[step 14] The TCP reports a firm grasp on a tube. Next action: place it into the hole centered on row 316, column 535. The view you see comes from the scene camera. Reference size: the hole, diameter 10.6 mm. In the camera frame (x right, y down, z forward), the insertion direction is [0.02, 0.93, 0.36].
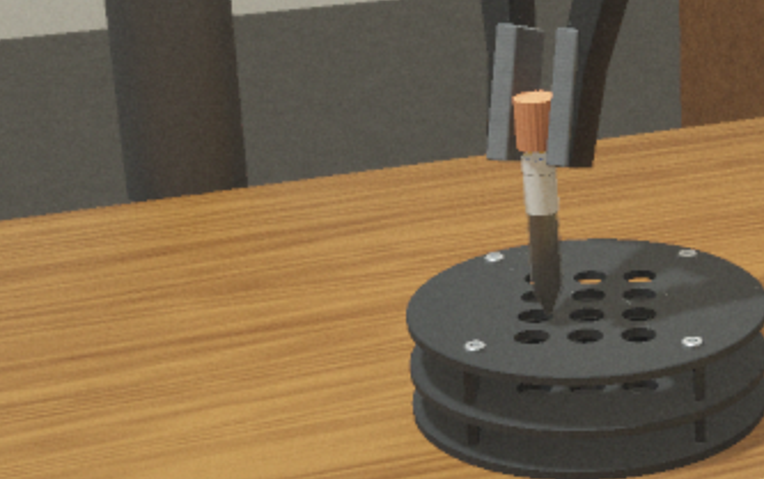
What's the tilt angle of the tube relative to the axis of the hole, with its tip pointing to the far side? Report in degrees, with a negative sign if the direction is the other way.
0.6
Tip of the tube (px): (549, 314)
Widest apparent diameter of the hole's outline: 36 px
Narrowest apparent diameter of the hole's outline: 14 px
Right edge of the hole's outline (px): (552, 315)
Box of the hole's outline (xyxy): [517, 309, 552, 323]
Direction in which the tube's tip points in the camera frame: [0.04, 0.93, 0.37]
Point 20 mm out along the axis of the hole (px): (532, 253)
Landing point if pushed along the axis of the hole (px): (549, 321)
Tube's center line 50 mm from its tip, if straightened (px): (542, 152)
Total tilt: 1.5 degrees
